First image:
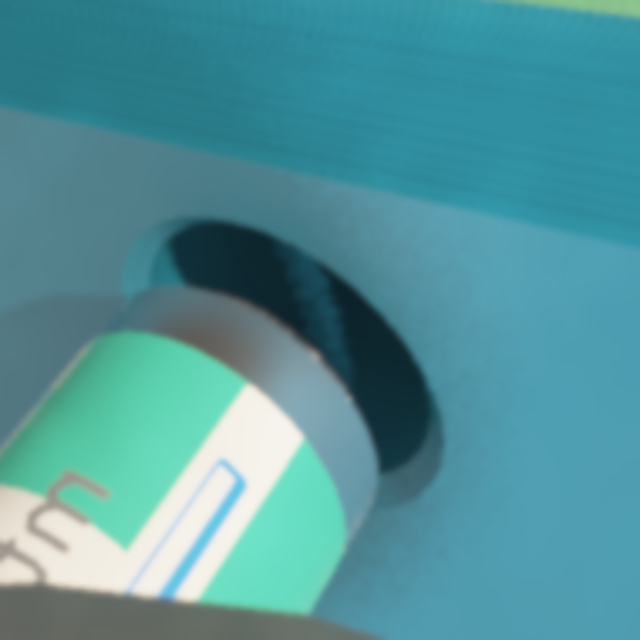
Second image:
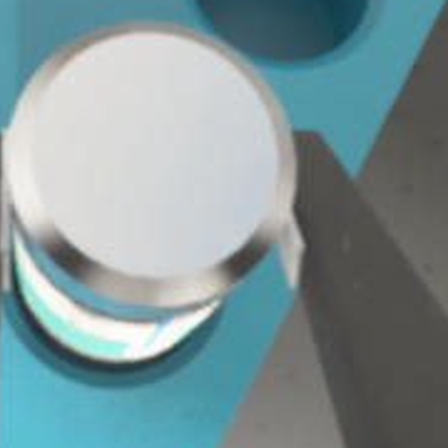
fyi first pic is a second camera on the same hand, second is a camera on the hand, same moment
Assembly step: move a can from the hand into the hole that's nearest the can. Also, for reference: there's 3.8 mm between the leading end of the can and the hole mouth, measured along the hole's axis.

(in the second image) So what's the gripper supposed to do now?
It's lined up and straight, so slide it straight in.

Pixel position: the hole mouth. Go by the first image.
[271, 364]

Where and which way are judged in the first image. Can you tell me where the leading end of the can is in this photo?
[248, 392]

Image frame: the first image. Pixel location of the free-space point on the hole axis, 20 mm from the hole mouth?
[151, 532]

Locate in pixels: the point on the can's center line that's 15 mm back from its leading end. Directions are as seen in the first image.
[157, 520]

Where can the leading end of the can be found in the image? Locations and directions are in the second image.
[114, 257]

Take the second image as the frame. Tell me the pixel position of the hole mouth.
[111, 262]

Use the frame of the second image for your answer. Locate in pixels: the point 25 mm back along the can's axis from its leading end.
[128, 218]

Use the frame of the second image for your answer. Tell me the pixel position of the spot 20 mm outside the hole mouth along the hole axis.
[121, 233]

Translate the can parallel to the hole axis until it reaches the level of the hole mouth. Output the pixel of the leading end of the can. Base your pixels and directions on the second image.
[113, 262]

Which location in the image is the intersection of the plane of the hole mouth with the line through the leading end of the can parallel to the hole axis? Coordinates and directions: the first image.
[269, 363]
